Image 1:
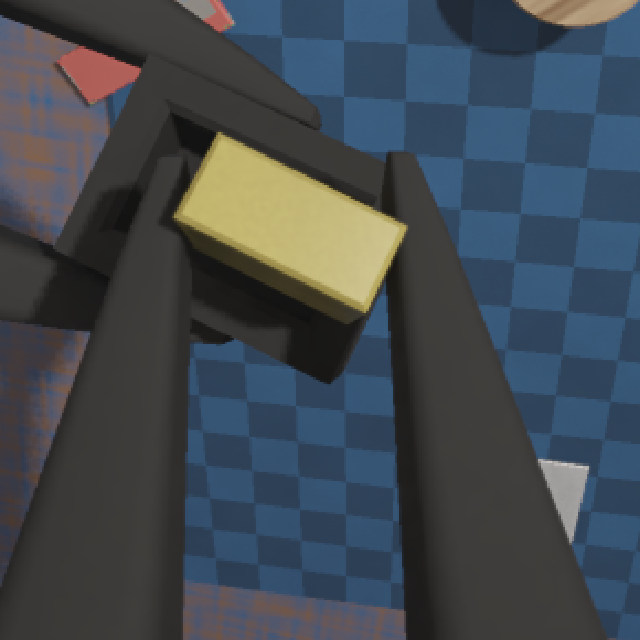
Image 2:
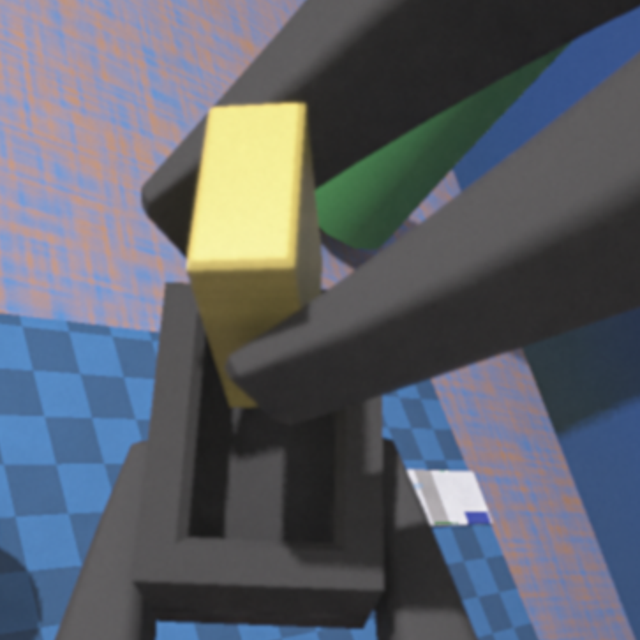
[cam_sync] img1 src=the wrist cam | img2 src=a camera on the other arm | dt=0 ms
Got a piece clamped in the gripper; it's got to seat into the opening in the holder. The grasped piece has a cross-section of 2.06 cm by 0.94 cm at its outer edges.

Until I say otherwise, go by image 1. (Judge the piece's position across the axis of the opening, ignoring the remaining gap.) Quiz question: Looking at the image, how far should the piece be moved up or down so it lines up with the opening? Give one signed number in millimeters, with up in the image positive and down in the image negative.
+4.7 mm
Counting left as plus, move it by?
7.2 mm
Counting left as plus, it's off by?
-7.2 mm
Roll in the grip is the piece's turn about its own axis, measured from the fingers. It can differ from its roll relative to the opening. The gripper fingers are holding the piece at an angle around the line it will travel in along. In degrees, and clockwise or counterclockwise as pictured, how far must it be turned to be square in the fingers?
27 degrees, counterclockwise
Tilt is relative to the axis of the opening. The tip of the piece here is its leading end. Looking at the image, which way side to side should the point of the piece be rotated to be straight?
Right
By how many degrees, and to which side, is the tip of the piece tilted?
9° to the left
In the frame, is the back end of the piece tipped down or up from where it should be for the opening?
up
